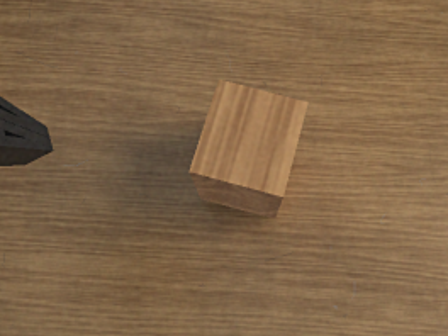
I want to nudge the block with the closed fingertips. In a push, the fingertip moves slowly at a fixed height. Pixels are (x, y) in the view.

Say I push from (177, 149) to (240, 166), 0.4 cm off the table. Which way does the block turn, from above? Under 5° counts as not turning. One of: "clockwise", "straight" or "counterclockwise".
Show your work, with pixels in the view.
In the view, it goes mostly right.
The center of mass is at (249, 155). Projected to the push's height, it's at (248, 168).
The push's line passes through the center of mass.
Pushing right, through the center of mass, slides it with almost no turn.
Answer: straight
